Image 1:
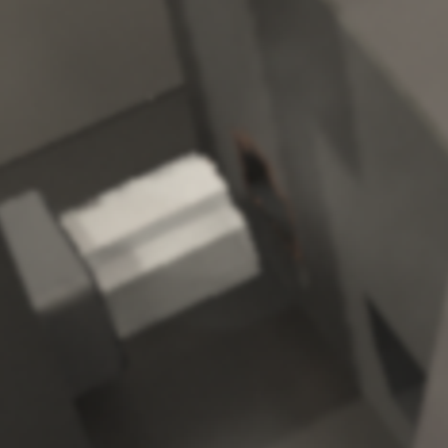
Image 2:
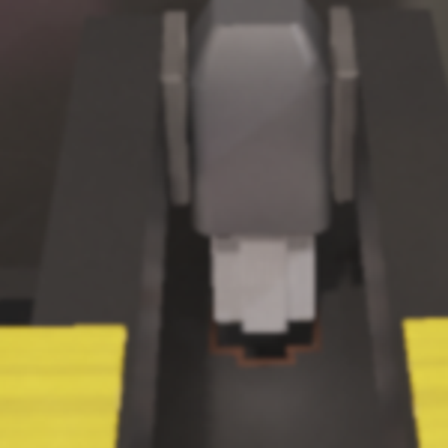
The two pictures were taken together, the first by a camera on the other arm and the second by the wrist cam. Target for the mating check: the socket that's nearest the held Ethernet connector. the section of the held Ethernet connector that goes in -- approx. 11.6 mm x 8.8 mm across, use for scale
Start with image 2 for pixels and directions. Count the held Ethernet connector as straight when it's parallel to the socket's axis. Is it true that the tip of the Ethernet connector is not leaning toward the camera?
No
